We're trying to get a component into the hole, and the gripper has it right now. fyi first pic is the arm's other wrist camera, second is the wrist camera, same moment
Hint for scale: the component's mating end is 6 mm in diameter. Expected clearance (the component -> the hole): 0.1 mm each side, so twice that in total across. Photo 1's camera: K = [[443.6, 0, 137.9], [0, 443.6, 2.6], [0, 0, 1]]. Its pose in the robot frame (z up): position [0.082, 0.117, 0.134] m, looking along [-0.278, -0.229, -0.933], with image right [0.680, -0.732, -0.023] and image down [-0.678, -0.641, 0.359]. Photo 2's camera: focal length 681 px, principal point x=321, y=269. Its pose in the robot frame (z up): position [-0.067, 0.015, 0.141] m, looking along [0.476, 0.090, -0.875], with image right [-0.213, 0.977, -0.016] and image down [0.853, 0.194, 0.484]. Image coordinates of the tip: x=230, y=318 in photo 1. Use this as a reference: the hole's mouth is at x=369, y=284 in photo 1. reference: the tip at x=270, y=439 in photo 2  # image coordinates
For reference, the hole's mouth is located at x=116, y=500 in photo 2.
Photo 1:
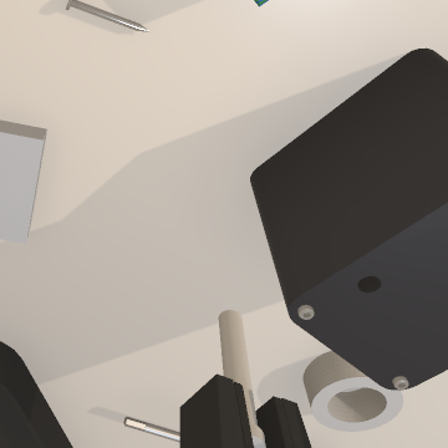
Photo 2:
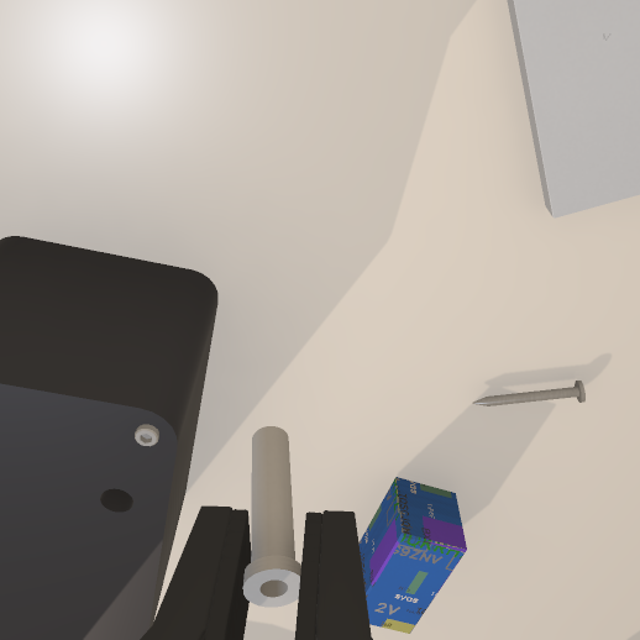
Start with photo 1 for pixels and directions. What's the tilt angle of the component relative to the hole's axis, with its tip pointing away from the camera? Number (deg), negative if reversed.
6
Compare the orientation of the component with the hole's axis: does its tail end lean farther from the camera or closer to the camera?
Closer
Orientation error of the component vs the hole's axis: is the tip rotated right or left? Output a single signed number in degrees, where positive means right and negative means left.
2
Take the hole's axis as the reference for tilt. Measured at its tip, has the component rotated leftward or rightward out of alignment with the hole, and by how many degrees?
Rightward, 2°
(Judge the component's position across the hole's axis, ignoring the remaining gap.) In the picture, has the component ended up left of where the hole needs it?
Yes
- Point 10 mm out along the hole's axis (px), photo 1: x=388, y=323
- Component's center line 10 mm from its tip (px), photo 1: x=235, y=359
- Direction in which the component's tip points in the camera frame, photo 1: [0.09, -0.28, 0.96]
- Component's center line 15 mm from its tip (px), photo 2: x=272, y=514
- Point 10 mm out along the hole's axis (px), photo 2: x=101, y=544
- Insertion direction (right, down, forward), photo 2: [0.02, -0.48, 0.88]
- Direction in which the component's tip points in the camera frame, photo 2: [-0.08, -0.52, 0.85]
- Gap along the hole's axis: 0.72 cm
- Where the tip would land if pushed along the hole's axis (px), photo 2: x=273, y=410
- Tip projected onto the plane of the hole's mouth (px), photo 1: x=225, y=291
